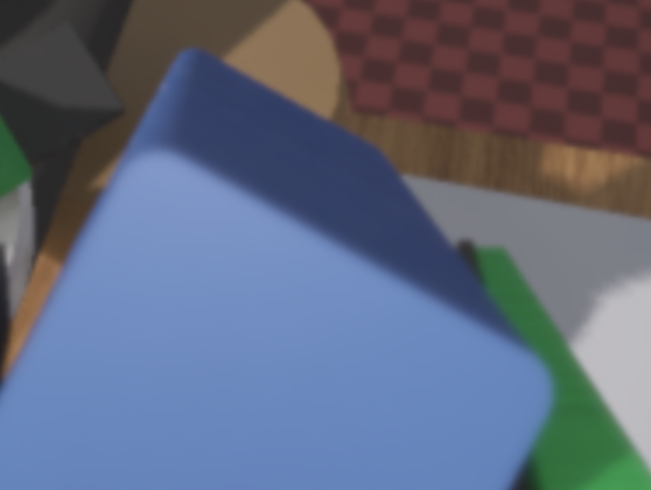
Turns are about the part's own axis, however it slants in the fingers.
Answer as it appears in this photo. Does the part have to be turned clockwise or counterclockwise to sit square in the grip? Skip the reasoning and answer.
Counterclockwise
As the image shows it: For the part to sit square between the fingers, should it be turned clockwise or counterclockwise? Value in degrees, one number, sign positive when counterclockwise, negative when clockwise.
29
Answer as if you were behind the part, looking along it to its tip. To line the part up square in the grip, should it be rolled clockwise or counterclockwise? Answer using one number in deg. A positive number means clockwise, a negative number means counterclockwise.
-29
